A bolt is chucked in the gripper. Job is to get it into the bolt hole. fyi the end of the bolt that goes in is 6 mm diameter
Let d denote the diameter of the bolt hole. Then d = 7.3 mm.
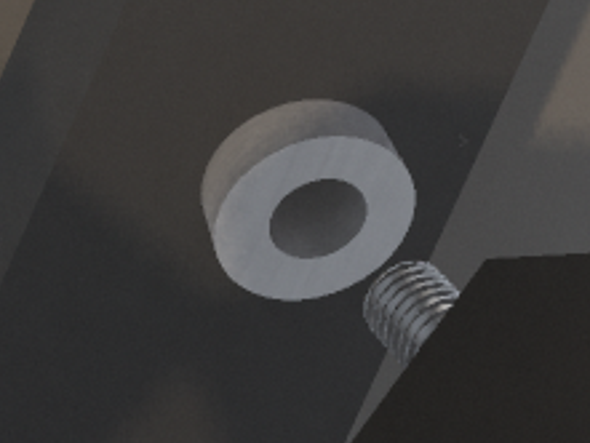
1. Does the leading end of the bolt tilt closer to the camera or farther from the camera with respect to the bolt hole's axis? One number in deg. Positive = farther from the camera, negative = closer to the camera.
+3.8
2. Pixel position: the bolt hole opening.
(319, 218)
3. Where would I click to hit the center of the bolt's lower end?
(402, 295)
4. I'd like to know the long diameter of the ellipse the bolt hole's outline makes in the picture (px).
102 px
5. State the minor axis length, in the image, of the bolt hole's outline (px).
74 px
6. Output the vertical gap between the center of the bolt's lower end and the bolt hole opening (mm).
13.7 mm
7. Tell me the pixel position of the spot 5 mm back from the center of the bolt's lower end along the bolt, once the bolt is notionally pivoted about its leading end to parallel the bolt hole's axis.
(421, 334)
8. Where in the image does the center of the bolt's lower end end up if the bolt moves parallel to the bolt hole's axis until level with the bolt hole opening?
(358, 205)
